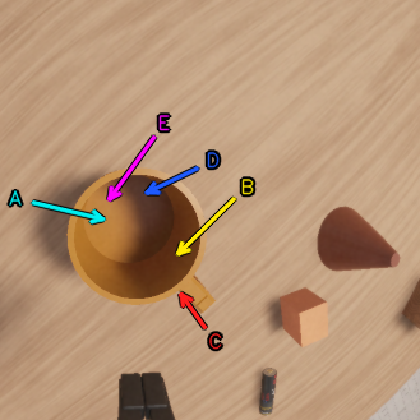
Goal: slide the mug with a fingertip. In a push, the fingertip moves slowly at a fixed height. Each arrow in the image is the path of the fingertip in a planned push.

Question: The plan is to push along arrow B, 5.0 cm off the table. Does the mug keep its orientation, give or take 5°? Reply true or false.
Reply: false
